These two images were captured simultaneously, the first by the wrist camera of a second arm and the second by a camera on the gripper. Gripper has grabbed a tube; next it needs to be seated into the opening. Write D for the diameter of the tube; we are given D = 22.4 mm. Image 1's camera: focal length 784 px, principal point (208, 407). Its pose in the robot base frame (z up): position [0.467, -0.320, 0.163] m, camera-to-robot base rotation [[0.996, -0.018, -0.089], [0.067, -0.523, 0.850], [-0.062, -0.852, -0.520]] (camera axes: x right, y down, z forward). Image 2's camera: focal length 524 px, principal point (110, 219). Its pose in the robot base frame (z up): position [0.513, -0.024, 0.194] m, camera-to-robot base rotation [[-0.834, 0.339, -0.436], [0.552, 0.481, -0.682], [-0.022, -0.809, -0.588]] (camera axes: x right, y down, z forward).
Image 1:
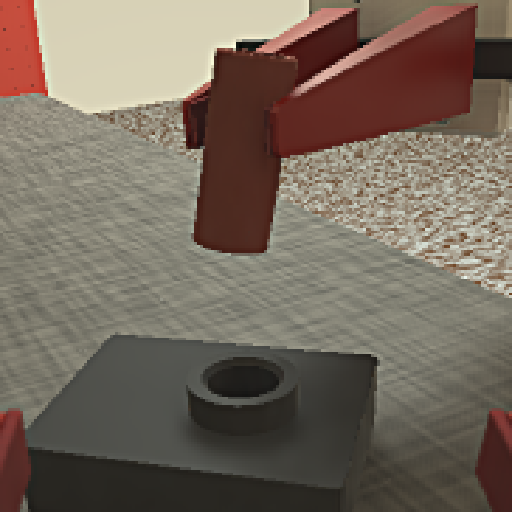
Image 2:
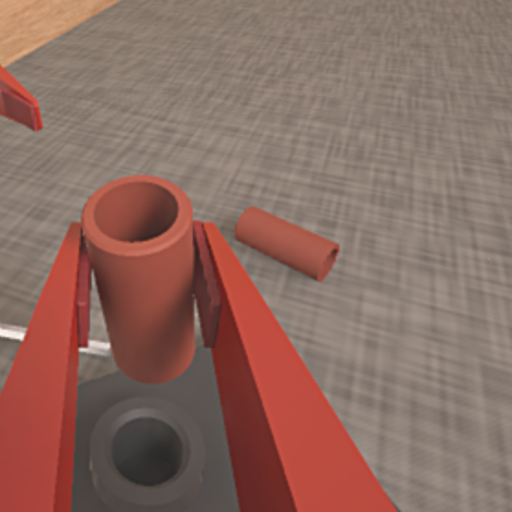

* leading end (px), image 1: (230, 243)
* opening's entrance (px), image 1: (242, 376)
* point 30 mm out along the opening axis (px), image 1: (238, 291)
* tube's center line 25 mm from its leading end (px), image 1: (242, 156)
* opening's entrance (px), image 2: (147, 446)
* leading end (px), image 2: (152, 345)
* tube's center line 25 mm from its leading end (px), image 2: (145, 289)
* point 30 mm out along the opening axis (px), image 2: (149, 387)
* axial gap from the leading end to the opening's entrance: 45.7 mm
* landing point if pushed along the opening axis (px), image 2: (149, 440)
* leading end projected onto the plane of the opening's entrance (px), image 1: (237, 378)
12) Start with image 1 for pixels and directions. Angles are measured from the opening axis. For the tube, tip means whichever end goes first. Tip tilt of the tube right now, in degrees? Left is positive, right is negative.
+11°
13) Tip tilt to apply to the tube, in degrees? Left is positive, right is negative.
-11°
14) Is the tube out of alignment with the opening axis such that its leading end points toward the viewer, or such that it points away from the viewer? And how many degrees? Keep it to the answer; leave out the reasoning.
toward, 4°
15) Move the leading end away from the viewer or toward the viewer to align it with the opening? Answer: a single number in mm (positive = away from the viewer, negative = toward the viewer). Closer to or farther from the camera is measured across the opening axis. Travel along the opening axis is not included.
1.1
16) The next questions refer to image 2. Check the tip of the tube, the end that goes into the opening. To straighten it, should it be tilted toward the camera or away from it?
Toward the camera
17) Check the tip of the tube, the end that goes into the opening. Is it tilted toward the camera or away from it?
Away from it
